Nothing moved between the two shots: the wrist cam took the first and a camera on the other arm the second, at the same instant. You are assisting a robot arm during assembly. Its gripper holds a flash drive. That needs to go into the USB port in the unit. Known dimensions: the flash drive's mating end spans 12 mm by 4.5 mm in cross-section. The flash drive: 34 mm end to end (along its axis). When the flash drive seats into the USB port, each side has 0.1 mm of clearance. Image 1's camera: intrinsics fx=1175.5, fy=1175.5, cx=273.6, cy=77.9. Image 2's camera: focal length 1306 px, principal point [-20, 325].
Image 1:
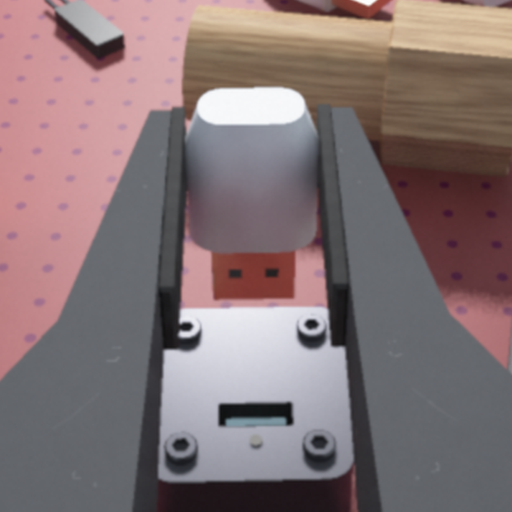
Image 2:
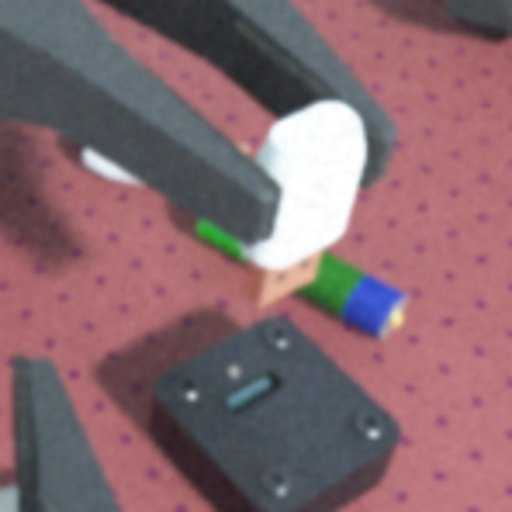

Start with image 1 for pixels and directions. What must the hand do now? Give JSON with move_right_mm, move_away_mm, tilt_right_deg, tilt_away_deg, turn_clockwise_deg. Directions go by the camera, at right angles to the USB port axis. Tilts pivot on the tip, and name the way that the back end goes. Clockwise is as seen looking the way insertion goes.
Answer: {"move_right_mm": 0.0, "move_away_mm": 0.0, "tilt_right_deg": 0, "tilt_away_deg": 0, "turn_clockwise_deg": 0}
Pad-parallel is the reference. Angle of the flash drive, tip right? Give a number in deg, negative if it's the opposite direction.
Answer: 0
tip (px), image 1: [253, 289]
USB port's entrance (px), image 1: [255, 414]
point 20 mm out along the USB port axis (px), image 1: [254, 331]
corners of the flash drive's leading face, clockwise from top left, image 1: [213, 278], [293, 277], [295, 299], [212, 301]
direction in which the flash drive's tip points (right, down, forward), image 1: [0.00, 0.80, 0.59]
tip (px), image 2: [277, 285]
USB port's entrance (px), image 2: [252, 391]
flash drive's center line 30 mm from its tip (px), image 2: [310, 150]
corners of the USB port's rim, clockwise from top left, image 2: [217, 397], [269, 368], [286, 385], [234, 415]
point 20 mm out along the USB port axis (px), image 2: [269, 320]
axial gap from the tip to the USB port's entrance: 29.1 mm
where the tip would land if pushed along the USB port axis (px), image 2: [252, 391]
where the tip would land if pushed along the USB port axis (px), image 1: [255, 414]
